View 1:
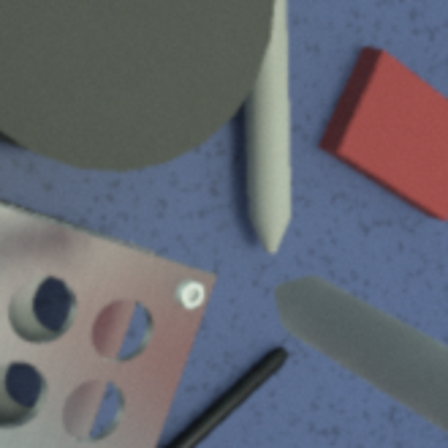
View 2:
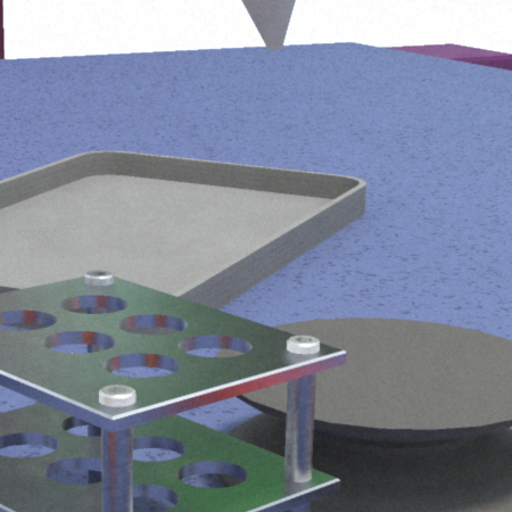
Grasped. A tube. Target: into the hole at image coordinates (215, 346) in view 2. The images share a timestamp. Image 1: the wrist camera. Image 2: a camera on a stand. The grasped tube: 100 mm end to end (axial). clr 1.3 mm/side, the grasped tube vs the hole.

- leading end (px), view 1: (280,290)
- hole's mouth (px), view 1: (123,330)
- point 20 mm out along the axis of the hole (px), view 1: (177,356)
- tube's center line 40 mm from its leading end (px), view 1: (409,366)
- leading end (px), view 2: (275,49)
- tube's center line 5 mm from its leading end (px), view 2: (272,20)
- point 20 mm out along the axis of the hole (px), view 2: (217,234)
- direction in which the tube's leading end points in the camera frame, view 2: [0.11, 0.94, 0.32]
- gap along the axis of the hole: 49.6 mm
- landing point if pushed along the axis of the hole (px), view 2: (266,319)
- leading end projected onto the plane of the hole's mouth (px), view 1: (128,233)
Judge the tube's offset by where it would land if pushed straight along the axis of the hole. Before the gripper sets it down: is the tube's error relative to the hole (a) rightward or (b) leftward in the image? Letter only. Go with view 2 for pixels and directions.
a
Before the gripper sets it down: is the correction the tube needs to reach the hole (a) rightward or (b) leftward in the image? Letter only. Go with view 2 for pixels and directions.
b
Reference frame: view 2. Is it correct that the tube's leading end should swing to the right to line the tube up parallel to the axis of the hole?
no
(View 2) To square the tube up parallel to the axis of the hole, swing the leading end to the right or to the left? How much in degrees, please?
left, 8°
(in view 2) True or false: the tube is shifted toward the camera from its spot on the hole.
False
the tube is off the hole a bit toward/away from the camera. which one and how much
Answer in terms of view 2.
away, 17.2 mm
